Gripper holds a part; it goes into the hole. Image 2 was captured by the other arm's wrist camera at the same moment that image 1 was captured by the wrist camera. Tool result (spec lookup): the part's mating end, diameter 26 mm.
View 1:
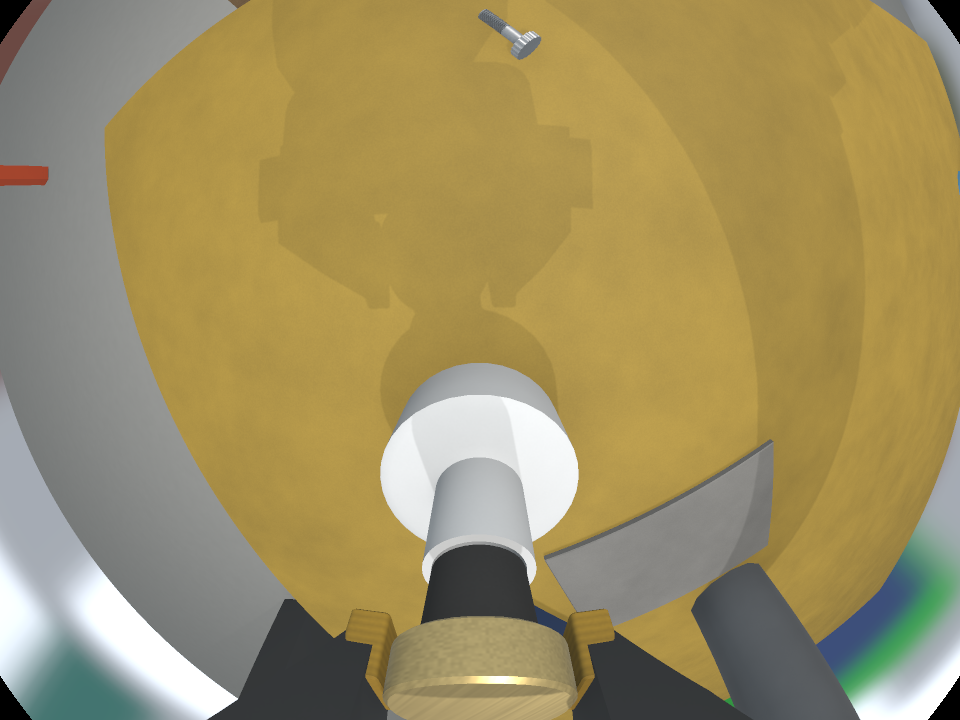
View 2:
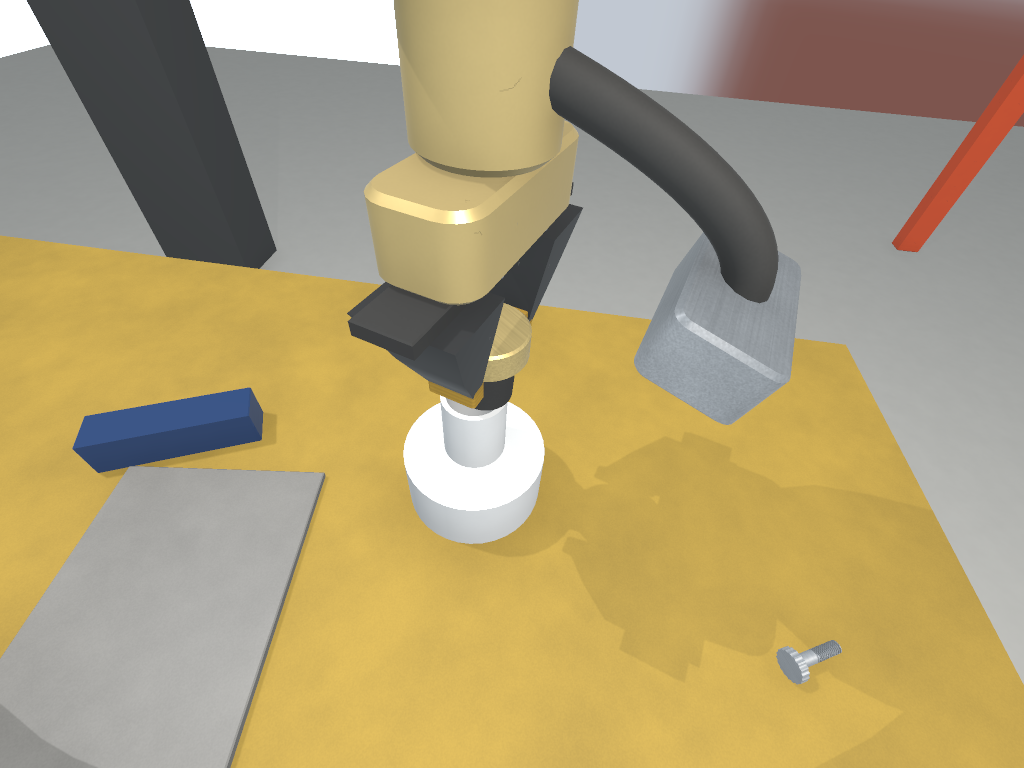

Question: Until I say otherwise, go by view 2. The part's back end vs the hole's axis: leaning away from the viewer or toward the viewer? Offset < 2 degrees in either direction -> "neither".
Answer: neither
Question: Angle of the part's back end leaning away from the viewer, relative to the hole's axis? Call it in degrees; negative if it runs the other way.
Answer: 0
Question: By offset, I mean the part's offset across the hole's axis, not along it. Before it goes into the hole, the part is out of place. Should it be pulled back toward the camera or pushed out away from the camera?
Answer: Pushed out
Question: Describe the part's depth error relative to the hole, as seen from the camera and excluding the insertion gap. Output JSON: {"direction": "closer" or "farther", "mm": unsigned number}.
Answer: {"direction": "closer", "mm": 3}
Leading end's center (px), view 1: [478, 575]
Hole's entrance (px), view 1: [479, 573]
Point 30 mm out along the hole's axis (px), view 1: [478, 667]
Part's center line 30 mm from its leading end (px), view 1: [479, 680]
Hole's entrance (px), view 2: [474, 394]
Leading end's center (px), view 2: [485, 390]
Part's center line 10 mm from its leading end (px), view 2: [486, 375]
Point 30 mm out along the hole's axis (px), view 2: [473, 346]
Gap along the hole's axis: 6 mm
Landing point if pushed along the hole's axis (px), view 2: [485, 399]
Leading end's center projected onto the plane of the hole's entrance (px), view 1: [478, 559]
